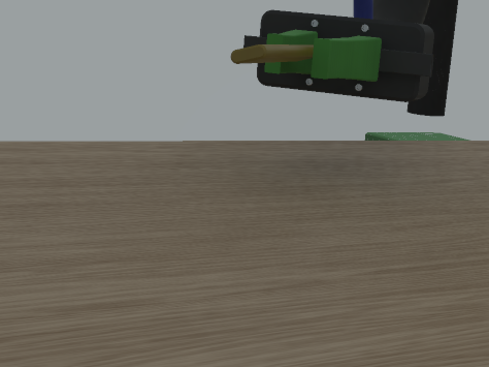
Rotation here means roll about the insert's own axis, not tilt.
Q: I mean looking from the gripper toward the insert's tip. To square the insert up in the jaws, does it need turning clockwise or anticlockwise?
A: anticlockwise
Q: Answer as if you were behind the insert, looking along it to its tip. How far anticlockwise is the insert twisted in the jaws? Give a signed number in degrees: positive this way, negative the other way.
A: -17
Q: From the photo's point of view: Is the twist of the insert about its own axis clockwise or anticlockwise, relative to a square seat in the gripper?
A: anticlockwise
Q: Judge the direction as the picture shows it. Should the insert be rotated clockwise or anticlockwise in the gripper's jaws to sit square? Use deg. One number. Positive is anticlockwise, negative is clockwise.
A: -17
